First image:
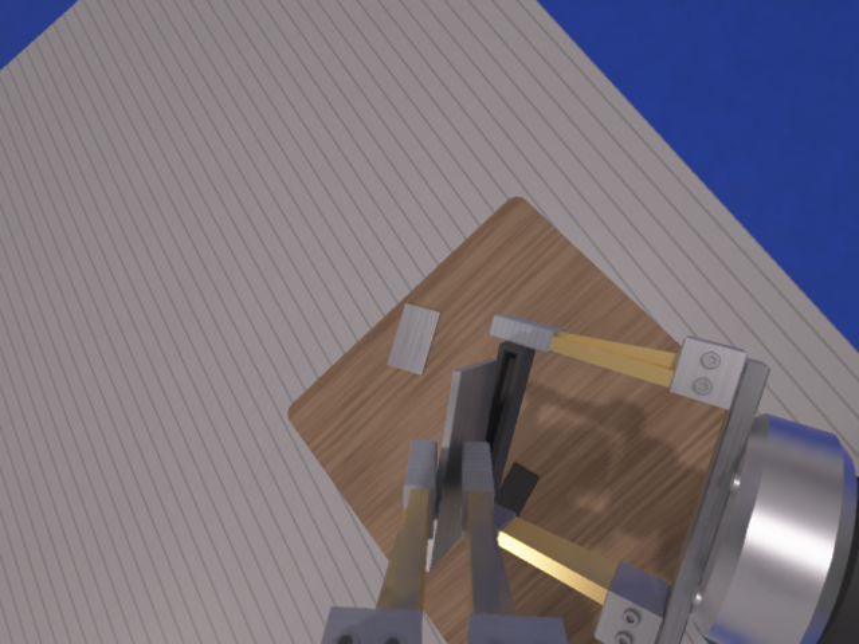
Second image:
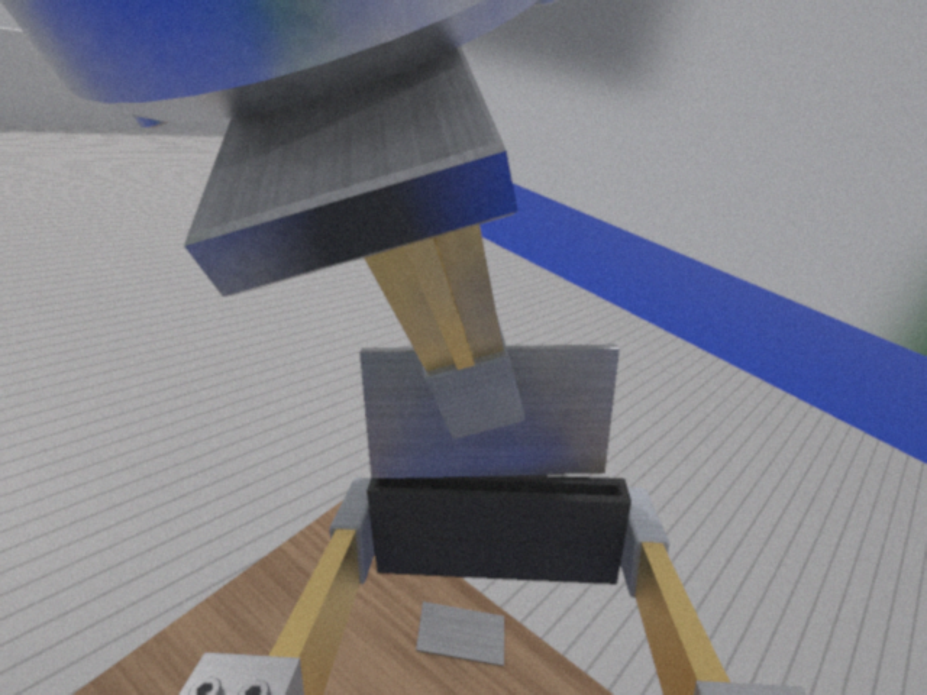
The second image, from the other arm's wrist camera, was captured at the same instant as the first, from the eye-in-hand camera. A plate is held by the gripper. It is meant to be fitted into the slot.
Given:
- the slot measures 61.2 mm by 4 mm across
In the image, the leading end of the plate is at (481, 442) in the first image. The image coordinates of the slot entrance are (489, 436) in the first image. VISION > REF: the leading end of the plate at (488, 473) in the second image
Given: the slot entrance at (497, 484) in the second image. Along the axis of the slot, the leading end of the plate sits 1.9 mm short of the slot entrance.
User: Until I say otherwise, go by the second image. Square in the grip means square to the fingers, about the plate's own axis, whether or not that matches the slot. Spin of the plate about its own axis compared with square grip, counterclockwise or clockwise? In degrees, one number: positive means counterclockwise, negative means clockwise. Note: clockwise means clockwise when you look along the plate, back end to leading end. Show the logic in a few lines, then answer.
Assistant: Across its leading end, its midline runs from (371, 475) to (603, 471)
Square in the fingers, that would run from (370, 485) to (598, 461)
So it's rolled about 8° clockwise
=> -8
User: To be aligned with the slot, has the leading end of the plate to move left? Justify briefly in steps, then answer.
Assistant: Leading end at (488, 473), slot at (497, 484)
Gap along the axis ≈ 1.9 mm
Pushed straight in, it lands at (488, 479)
Its miss has a component of 9.3 px left
Scale that way ≈ 3.89 px/mm
Offset = 9.3 / 3.89 = 2.4 mm
=> no
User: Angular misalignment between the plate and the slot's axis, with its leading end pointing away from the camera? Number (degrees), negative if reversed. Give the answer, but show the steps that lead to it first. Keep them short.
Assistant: If it were straight, the plate would be seen about 49° from end-on
It's seen about 53° from end-on
Its back end leans 53 - 49 = 4° away from the camera, so its leading end points toward the camera
=> -4
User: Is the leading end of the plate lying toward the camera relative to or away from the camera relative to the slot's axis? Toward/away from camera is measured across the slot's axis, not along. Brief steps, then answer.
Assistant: The second image: leading end at (488, 473), slot at (497, 484)
The first image: leading end at (481, 442), slot at (489, 436)
Let g be the gap along the axis, d the offset away from the second image's camera, and s the offset to the right in the second image
s ≈ -2.4 mm
In the second image it looks 2.6 mm out along the axis: 0.74 g + 0.67 d + 0.01 s = 2.6
In the first image it looks -0.5 mm across the axis (right is positive): -0.89 d - 0.45 s = -0.5
Solving: g = 1.9 mm, d = 1.8 mm
=> away
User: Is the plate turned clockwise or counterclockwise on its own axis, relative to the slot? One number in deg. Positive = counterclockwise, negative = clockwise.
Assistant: 5
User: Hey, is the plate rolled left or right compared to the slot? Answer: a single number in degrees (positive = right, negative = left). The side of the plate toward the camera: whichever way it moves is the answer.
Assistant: 5
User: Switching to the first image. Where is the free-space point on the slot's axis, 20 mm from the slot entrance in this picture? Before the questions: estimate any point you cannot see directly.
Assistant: (473, 453)
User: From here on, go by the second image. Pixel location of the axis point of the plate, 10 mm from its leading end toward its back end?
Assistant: (488, 440)
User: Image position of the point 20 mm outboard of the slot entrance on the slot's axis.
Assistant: (498, 420)
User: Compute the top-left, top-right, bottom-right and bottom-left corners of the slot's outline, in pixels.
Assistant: (380, 474), (617, 483), (620, 494), (377, 485)
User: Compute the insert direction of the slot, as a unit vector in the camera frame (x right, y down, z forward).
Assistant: [0.01, 0.89, 0.47]
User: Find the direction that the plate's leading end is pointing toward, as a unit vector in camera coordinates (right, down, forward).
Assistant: [0.00, 0.92, 0.40]
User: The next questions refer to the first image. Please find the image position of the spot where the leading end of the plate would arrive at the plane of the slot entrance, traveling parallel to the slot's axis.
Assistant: (482, 441)
